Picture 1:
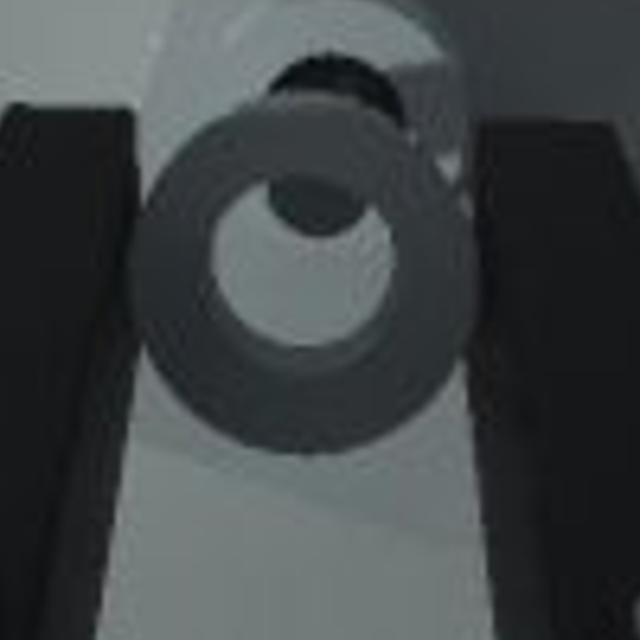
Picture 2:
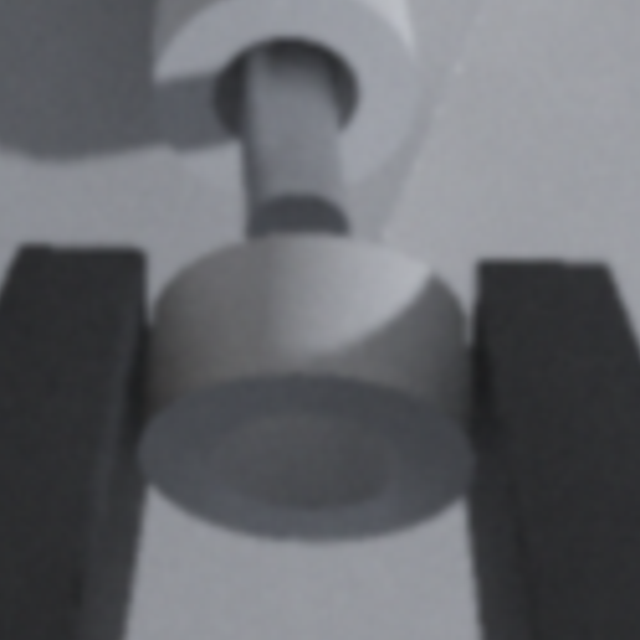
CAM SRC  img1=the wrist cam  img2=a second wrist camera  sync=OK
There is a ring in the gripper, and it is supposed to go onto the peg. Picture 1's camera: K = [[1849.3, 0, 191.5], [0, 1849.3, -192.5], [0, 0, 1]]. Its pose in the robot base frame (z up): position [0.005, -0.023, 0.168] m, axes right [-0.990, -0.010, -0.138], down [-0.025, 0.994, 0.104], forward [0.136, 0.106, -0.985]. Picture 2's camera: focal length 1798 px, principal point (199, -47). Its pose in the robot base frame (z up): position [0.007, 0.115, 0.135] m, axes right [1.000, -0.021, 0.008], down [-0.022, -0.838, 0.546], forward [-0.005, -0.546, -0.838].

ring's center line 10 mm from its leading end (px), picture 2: (306, 452)
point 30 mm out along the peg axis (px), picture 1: (282, 336)
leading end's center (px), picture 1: (302, 253)
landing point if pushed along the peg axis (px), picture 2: (300, 219)
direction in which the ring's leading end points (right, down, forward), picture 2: [0.06, -0.71, 0.70]
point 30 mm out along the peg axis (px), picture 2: (322, 554)
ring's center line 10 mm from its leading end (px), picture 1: (302, 273)
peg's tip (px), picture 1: (317, 186)
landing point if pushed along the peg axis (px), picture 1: (314, 203)

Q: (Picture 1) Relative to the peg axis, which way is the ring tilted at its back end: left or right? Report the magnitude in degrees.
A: 2° right

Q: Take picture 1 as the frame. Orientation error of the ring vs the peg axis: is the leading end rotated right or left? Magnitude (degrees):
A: 2° left

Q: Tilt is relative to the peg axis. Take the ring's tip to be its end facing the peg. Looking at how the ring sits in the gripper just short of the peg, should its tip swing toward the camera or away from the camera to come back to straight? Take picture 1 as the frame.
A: Its tip should swing 13° toward the camera.
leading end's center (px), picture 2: (308, 325)
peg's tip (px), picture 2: (297, 233)
